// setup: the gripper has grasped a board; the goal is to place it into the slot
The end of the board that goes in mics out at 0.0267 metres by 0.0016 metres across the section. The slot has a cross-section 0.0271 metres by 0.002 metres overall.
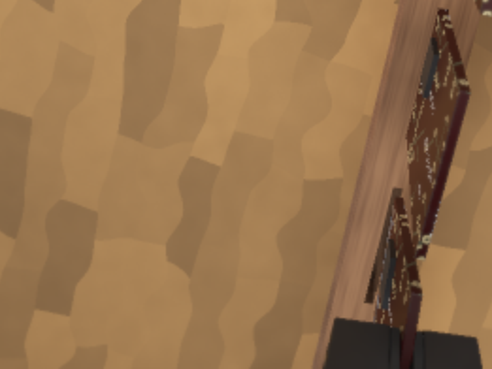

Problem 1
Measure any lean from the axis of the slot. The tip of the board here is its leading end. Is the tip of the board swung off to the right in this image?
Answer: No.
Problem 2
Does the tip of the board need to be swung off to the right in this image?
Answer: Yes.
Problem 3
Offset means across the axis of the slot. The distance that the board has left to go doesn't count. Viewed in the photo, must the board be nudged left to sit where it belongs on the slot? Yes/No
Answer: Yes
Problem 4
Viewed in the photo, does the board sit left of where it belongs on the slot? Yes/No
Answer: No
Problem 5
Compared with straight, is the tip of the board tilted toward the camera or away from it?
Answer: The tip is tilted 18° away from the camera.
